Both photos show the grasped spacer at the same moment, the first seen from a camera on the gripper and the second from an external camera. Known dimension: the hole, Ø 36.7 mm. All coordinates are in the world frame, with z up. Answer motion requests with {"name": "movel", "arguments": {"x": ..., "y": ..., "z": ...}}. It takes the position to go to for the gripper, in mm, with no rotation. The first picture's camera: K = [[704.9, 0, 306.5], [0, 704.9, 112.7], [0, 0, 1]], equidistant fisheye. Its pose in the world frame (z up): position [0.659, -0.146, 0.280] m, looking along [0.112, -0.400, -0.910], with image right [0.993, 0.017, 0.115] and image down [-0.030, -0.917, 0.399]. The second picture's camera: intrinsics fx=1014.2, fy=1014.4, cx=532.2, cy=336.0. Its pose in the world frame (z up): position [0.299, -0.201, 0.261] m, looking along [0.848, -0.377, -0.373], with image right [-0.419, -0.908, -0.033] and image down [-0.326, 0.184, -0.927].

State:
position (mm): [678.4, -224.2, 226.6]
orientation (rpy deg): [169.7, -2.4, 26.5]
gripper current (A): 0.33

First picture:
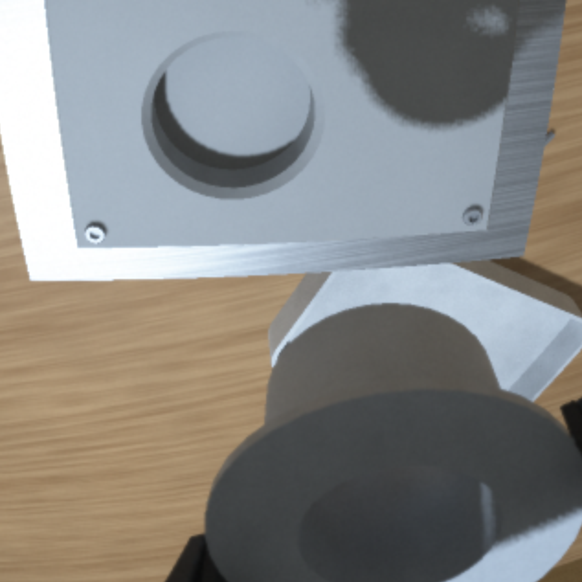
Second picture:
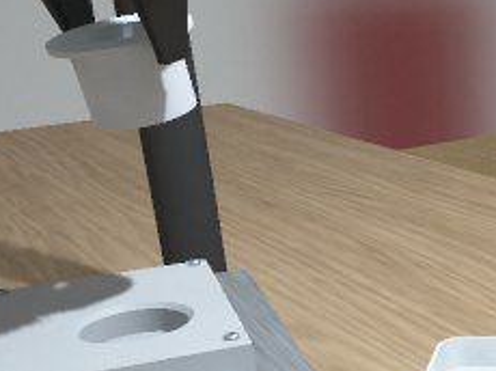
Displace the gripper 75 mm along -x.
{"name": "movel", "arguments": {"x": 603.4, "y": -224.2, "z": 226.6}}
